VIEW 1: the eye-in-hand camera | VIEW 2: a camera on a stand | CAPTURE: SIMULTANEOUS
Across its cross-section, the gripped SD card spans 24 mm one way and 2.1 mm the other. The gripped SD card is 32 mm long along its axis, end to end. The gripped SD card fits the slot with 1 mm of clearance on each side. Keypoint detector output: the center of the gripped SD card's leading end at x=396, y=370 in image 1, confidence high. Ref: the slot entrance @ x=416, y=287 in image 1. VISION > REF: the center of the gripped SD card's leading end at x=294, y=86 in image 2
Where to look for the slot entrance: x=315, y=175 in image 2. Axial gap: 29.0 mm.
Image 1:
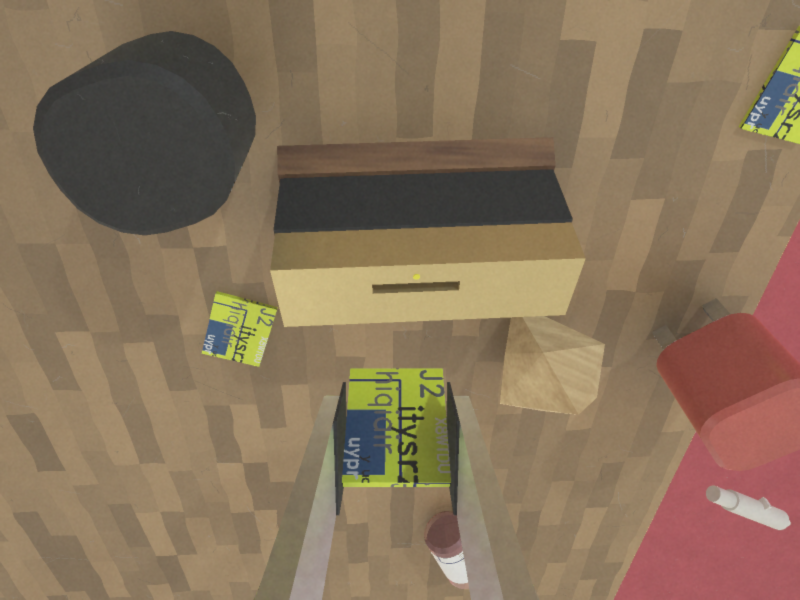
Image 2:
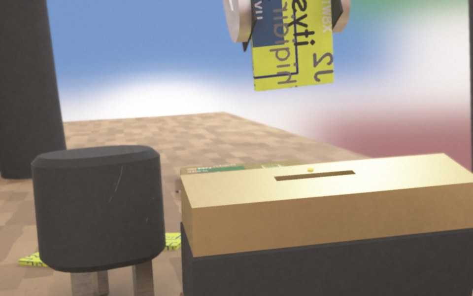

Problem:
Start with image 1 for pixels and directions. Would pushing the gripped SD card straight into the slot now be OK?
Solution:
No. Tilt the gripped SD card's tail end 3° right and 5° farther from the camera, pivoting on its leading end. Move the gripped SD card 7.3 mm right. Then slide it straight in.
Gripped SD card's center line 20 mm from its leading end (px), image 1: x=396, y=437
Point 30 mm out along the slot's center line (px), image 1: x=424, y=372
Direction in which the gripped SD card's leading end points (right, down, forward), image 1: [0.00, -0.71, 0.71]
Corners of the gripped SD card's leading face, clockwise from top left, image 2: x=254, y=90, x=331, y=81, x=333, y=82, x=255, y=91
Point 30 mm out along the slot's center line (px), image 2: x=318, y=81
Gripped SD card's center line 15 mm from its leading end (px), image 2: x=291, y=35
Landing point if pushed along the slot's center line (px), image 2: x=292, y=177
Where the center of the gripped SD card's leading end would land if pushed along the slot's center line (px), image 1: x=391, y=288
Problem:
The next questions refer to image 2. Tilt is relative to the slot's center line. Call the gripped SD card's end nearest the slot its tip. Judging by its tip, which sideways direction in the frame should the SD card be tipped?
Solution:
Left
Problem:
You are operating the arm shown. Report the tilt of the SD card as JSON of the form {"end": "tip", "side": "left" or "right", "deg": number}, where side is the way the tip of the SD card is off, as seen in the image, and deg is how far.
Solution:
{"end": "tip", "side": "right", "deg": 4}
